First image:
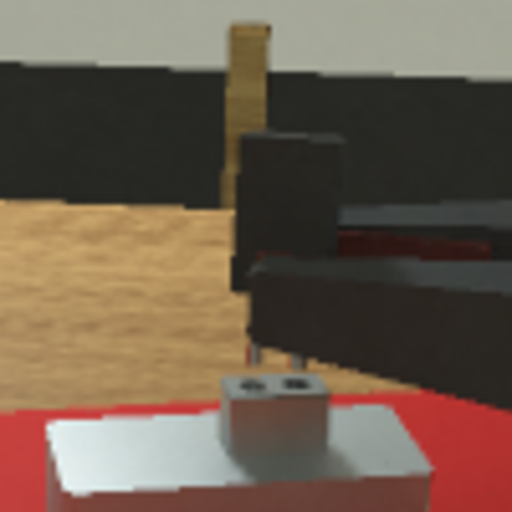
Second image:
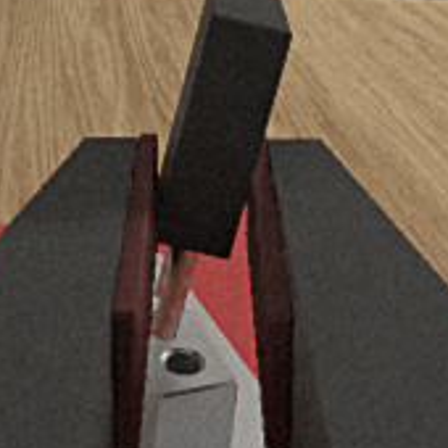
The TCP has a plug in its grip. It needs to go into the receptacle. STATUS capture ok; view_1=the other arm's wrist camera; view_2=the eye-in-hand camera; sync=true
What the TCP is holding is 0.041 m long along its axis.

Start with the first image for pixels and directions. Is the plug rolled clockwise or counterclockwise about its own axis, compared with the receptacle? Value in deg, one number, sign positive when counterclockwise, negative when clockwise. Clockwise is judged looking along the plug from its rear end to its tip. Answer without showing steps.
-24
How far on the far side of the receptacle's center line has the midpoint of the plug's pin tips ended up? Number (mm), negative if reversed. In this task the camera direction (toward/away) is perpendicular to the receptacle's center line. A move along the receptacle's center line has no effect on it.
-1.0
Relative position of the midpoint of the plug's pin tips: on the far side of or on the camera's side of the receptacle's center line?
Camera's side
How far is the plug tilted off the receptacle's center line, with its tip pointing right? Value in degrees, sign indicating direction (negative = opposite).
-1
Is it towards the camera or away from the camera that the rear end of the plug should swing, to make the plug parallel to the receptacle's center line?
Towards
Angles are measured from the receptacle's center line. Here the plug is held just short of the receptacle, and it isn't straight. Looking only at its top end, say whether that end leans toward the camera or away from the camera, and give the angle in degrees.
Away from the camera, 9°
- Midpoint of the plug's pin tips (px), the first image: [276, 366]
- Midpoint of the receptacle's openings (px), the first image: [275, 384]
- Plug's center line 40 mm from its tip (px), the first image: [292, 140]
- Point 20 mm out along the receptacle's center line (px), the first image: [280, 279]
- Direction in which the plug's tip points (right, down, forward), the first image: [-0.05, 0.96, 0.29]
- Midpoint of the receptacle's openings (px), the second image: [170, 341]
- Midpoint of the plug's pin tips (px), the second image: [164, 313]
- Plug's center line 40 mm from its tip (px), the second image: [247, 9]
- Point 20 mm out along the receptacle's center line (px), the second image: [183, 192]
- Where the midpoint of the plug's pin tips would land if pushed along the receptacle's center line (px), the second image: [162, 342]
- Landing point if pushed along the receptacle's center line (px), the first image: [275, 386]
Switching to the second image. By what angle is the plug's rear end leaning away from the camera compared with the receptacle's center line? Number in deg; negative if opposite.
0
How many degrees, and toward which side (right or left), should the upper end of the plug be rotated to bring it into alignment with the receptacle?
9° to the left
